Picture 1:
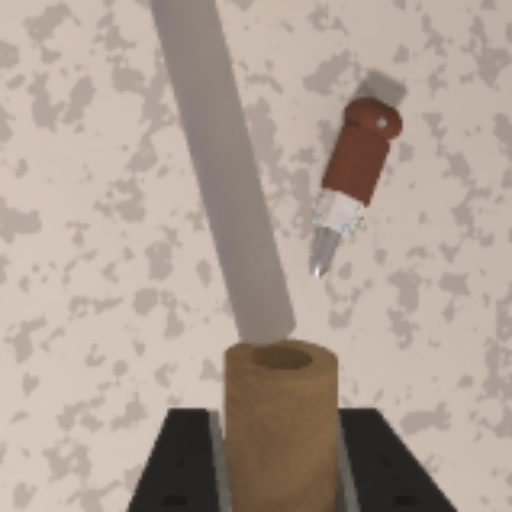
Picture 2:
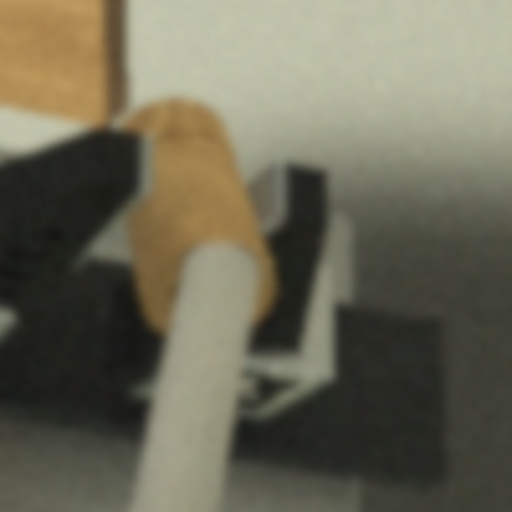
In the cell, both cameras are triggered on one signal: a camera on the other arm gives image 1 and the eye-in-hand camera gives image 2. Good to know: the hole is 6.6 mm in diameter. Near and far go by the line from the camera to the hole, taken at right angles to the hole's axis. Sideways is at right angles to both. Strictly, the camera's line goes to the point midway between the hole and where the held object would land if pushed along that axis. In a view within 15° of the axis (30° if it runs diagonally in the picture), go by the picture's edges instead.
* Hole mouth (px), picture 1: (280, 357)
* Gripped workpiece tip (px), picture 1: (267, 328)
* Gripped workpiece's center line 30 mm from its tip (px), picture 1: (200, 73)
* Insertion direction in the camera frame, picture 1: [0.02, 0.99, 0.15]
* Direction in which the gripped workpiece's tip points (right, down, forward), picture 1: [0.27, 0.91, 0.31]
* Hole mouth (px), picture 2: (208, 293)
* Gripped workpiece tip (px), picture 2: (222, 269)
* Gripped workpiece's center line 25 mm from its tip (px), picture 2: (179, 481)
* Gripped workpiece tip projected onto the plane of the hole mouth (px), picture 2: (218, 256)
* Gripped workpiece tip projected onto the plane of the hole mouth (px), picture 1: (266, 343)
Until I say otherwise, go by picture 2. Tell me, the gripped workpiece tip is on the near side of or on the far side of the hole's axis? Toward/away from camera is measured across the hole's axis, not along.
Near side
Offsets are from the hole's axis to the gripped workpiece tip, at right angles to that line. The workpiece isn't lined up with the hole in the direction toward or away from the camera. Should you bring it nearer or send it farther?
Farther
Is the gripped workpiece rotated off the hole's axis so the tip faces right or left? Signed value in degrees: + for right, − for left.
18
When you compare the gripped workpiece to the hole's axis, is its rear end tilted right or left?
Left
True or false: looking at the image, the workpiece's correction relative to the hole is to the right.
False
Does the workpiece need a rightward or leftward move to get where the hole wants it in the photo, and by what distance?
Leftward, 1.7 mm
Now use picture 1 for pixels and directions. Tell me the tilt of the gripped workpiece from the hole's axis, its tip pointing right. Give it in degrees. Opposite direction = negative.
13
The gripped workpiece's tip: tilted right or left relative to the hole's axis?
Right
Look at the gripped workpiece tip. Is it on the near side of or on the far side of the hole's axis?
Far side
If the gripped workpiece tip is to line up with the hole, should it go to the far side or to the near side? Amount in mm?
Near side, 4.0 mm
